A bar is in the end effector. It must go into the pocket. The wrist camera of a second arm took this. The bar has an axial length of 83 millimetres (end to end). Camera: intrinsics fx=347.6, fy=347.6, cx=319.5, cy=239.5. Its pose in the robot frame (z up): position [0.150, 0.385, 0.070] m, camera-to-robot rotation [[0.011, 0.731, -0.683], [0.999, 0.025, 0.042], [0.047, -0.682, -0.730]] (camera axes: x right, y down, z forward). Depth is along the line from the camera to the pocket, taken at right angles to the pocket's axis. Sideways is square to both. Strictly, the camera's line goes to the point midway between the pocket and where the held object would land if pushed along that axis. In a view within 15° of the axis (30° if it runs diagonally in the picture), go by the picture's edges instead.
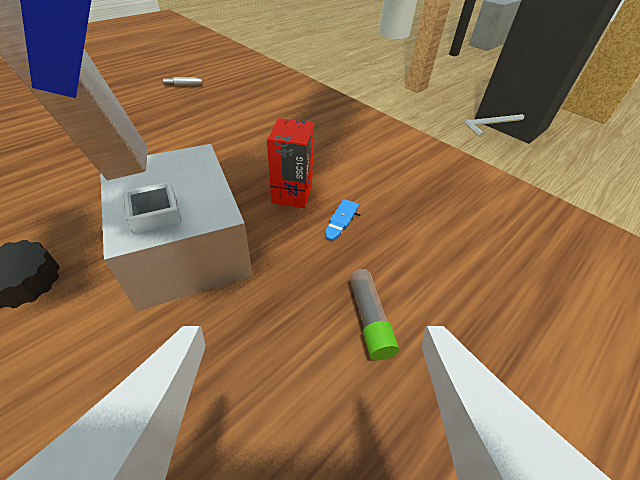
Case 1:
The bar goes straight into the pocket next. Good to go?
No. Swing the bar's back end 12 degrees right and 4 degrees away from the camera, pivoting on its tip. Roll it 11 degrees counterclockwise, as seen from its back end. Shift the bar 2 mm right and 7 mm away from the camera. Then slide it straight in.
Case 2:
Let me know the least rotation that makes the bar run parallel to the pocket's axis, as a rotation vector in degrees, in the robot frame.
[-8, -9, 0]
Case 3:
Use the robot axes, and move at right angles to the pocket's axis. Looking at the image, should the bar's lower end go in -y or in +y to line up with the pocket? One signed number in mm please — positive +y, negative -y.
-2
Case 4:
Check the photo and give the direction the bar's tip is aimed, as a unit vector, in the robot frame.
[-0.16, 0.14, -0.98]
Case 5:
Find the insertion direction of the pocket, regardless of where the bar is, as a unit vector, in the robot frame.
[0.00, 0.00, -1.00]
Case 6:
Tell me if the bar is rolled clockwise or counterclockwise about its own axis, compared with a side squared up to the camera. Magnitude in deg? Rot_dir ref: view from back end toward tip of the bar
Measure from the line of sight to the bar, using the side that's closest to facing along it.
26 degrees clockwise
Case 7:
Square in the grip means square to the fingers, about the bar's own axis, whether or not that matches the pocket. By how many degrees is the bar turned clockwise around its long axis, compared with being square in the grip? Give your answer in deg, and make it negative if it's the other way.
11
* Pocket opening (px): (149, 199)
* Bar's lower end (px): (127, 162)
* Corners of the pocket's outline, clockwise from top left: (129, 193), (165, 185), (169, 206), (132, 214)
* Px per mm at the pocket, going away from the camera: 1.4
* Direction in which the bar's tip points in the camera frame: [0.09, 0.56, 0.83]
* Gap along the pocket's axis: 25 mm
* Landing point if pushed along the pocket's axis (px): (147, 210)
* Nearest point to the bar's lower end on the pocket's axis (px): (130, 152)
